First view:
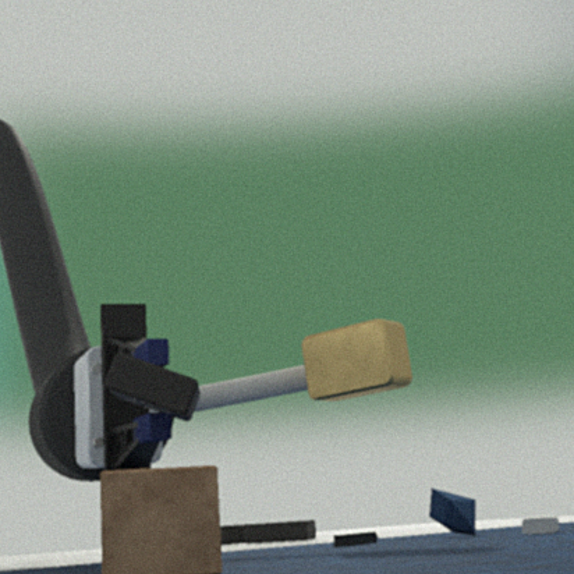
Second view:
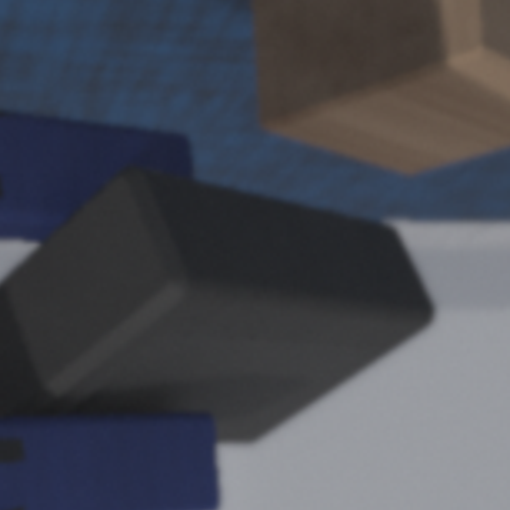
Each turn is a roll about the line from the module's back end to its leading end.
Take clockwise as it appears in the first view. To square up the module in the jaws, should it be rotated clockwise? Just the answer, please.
No
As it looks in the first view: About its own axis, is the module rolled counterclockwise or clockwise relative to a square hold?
Clockwise
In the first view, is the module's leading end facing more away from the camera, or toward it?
Toward
